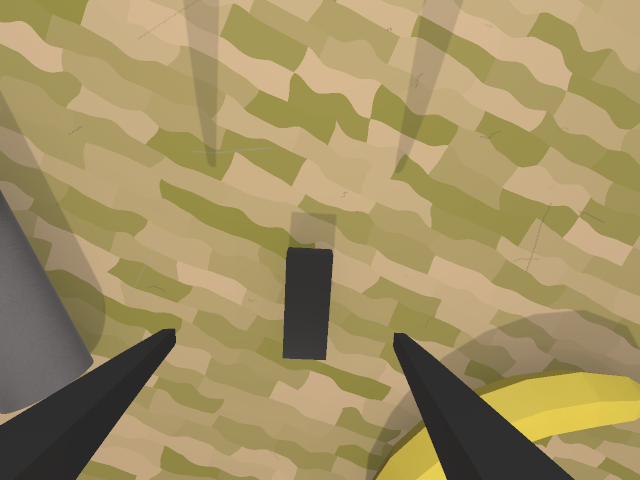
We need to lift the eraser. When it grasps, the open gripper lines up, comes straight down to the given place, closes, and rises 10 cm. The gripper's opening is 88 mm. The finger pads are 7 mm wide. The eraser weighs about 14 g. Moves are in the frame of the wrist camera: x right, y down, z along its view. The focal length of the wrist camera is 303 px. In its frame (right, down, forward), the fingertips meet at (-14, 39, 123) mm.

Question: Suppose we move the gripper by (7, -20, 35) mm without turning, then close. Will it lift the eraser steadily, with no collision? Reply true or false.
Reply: true

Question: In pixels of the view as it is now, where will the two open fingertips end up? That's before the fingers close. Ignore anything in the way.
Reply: (220, 275) and (389, 278)

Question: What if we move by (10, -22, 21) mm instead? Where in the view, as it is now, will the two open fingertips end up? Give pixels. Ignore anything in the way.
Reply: (217, 275) and (402, 279)

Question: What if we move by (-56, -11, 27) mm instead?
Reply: (87, 296) and (267, 299)
